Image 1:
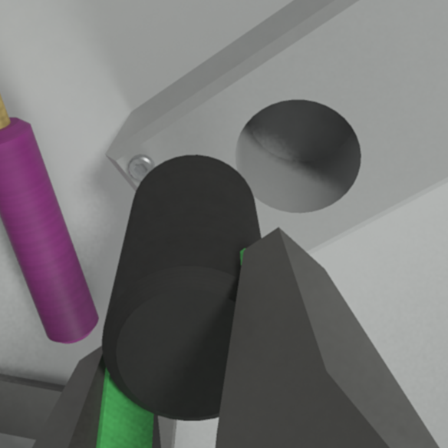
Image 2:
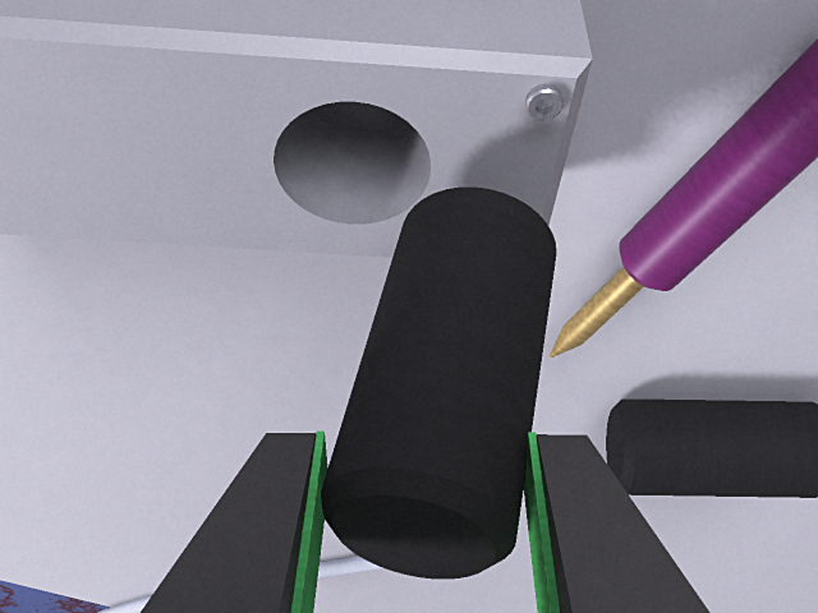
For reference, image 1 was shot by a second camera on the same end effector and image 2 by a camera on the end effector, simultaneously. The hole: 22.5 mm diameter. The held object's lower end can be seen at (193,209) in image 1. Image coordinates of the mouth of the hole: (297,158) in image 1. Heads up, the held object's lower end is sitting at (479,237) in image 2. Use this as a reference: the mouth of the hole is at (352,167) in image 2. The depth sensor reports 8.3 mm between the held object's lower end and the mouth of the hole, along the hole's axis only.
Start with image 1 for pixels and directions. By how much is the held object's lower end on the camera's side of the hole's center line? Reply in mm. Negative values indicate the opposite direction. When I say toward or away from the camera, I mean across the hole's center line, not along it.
-10.3

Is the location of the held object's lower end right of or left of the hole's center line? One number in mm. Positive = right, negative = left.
-16.1

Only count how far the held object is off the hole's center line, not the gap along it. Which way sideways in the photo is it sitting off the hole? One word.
left

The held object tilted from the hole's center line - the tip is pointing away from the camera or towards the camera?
Away

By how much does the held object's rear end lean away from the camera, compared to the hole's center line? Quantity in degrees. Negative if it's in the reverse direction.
-8
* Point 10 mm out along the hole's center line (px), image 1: (294,183)
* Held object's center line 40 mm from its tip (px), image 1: (191,323)
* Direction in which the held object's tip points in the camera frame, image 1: [0.02, -0.35, 0.94]
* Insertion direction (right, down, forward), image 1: [0.17, -0.46, 0.87]
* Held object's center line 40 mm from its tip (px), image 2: (426,479)
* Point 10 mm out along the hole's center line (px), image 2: (348,214)
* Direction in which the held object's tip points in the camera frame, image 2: [0.20, -0.74, 0.64]
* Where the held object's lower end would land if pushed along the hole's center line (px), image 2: (477,198)
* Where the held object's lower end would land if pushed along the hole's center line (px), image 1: (200,189)

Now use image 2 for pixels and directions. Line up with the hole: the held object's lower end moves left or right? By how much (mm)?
Left, 18.2 mm

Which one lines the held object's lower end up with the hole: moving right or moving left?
Left
